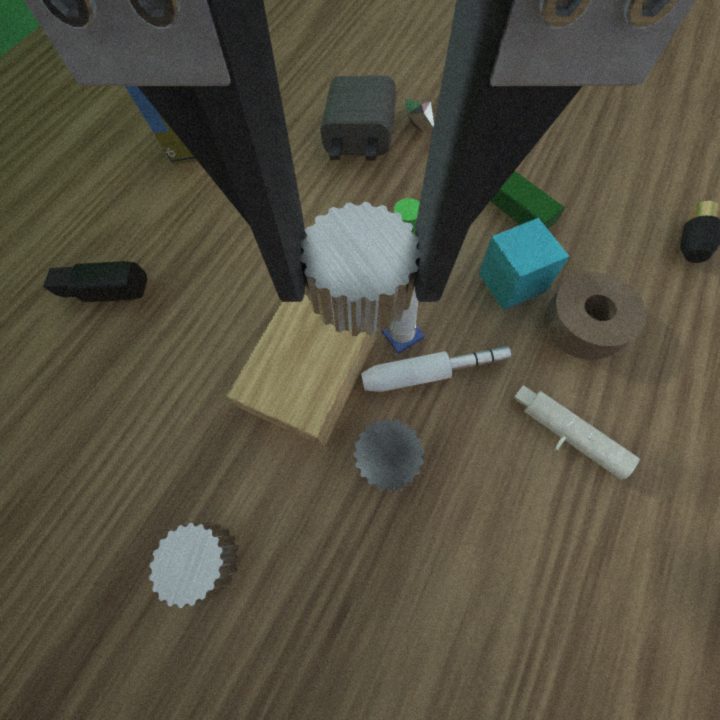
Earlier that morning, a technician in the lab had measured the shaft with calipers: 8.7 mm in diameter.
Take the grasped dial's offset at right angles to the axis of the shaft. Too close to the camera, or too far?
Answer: Too close.
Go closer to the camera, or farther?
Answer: Farther.
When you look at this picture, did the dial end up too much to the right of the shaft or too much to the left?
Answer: left
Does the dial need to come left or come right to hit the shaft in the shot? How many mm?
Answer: Right, 14.6 mm
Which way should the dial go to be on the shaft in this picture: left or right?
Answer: right
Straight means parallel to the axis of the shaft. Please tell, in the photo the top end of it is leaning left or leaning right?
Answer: right
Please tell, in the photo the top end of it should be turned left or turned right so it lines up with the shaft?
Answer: left
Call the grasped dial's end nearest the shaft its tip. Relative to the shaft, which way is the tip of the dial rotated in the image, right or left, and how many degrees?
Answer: Left, 5 degrees
